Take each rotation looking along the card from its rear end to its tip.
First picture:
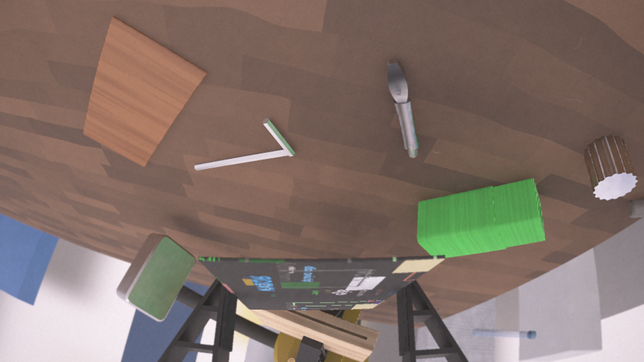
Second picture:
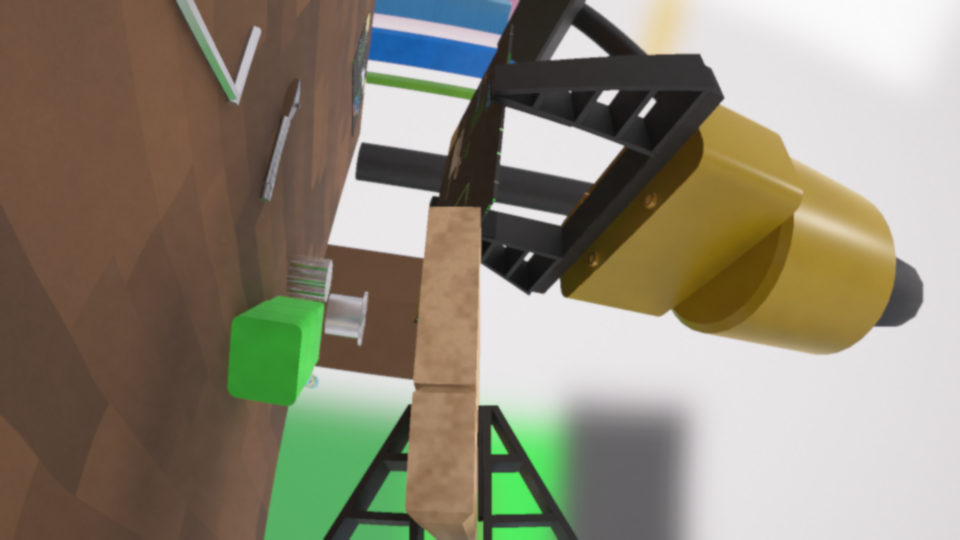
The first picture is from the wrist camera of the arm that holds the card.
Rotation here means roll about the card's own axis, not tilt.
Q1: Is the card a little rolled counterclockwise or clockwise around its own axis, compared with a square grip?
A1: counterclockwise
